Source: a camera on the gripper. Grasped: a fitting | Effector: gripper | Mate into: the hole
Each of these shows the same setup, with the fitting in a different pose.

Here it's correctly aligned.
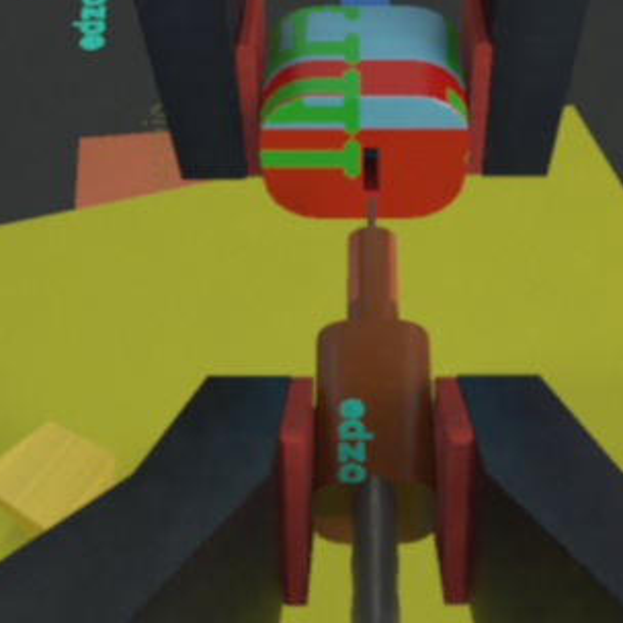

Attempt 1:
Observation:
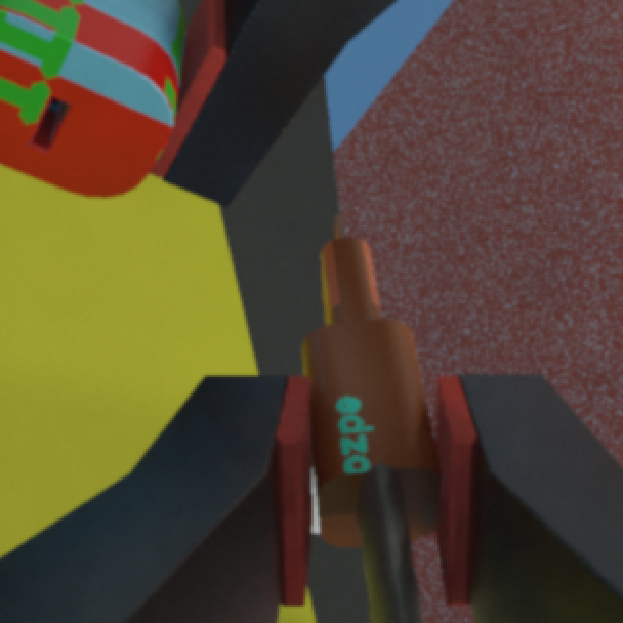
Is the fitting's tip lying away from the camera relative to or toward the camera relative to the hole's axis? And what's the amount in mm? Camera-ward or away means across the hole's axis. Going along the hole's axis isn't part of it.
away, 9 mm

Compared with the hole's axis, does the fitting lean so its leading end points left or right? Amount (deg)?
left, 5 degrees

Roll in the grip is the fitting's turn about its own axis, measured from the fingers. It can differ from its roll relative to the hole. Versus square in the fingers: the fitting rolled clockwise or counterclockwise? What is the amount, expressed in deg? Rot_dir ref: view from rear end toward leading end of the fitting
0 degrees

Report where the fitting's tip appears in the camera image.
(339, 234)

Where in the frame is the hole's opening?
(49, 125)
